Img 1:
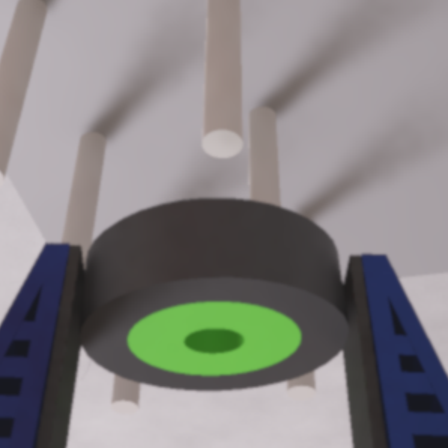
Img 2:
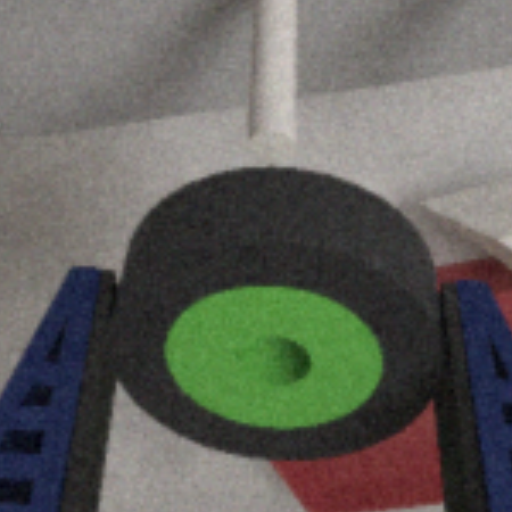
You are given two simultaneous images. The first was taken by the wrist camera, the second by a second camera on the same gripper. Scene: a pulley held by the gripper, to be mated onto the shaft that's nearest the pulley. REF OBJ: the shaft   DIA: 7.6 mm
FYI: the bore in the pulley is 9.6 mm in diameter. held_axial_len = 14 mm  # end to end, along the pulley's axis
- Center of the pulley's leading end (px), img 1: [211, 263]
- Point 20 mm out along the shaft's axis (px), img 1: [221, 230]
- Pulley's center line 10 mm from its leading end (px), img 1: [213, 319]
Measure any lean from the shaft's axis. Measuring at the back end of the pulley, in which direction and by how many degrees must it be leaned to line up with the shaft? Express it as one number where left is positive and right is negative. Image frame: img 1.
+2.7°
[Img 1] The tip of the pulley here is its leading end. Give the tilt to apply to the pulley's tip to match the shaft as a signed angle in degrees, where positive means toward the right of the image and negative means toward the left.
+2.7°
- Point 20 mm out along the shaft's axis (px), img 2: [268, 253]
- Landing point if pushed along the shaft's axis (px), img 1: [213, 149]
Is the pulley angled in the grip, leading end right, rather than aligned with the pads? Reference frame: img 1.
No
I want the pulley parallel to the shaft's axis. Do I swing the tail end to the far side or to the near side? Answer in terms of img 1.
Near side
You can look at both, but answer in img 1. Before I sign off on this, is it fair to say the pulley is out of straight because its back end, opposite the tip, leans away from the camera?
Yes
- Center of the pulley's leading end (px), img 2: [279, 280]
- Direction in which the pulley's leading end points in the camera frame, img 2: [0.09, -0.58, 0.81]
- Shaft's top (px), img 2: [271, 148]
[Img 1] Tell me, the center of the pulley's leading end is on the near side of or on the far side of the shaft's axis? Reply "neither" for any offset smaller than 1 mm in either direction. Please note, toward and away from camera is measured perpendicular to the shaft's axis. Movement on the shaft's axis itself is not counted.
Far side
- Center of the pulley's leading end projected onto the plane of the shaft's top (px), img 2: [281, 141]
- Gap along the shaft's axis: 26 mm
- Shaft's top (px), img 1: [222, 144]
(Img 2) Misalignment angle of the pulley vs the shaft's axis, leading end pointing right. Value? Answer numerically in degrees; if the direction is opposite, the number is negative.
2.7
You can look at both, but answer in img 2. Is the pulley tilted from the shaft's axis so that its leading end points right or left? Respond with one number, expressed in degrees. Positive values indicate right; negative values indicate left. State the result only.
2.7
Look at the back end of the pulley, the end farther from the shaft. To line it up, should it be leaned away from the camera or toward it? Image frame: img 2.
Away
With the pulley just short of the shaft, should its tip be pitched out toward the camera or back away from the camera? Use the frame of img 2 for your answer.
Out toward the camera
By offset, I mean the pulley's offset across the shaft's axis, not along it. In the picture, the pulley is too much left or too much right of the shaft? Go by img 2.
Too much right
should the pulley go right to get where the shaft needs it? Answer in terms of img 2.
no
